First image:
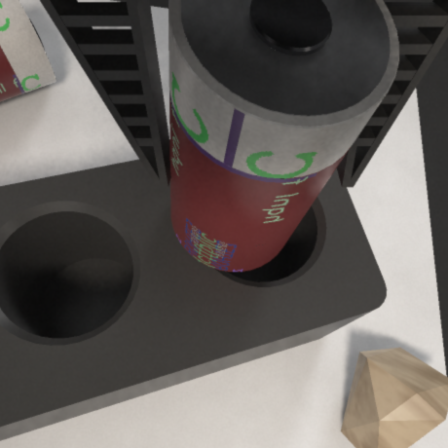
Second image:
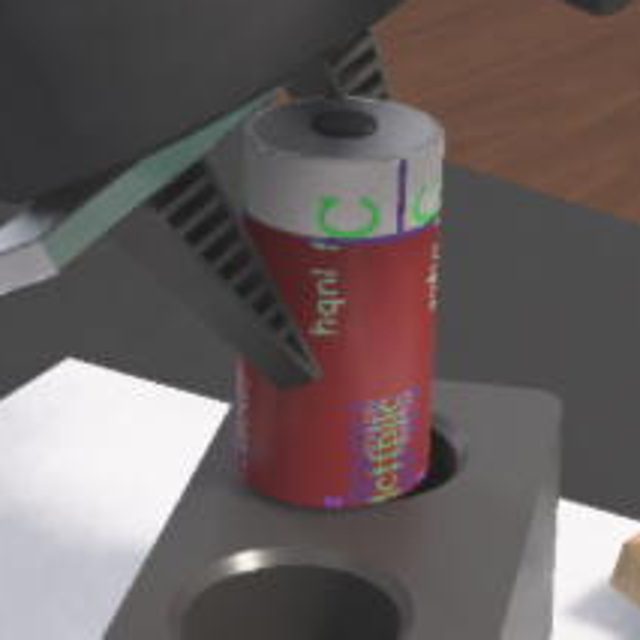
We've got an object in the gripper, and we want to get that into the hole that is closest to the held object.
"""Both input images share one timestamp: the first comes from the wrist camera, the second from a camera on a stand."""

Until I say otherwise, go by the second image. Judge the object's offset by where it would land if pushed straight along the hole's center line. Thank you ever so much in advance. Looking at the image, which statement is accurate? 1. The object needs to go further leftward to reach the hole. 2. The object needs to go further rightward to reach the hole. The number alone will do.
2
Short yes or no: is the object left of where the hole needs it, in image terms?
Yes
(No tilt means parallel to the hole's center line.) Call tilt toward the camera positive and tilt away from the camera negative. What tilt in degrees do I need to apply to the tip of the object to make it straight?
-2°
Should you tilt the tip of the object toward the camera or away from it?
away
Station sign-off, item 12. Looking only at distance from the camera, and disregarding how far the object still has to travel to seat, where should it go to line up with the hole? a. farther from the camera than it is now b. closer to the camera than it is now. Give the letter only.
a
